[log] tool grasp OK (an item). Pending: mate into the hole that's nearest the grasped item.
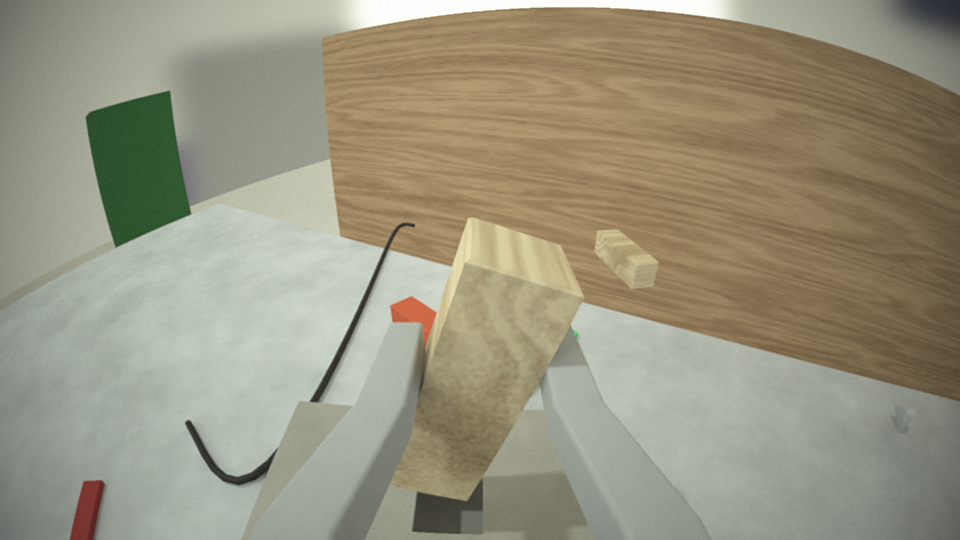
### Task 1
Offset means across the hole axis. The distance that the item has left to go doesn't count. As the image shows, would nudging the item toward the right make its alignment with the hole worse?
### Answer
No
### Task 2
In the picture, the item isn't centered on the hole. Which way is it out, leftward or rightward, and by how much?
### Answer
Leftward, 4.2 mm
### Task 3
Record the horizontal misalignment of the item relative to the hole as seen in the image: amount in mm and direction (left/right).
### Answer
4.2 mm left
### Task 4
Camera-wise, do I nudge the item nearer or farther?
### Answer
nearer
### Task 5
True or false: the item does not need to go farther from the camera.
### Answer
True
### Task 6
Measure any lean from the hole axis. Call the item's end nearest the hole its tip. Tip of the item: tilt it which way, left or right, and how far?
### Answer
18° to the right
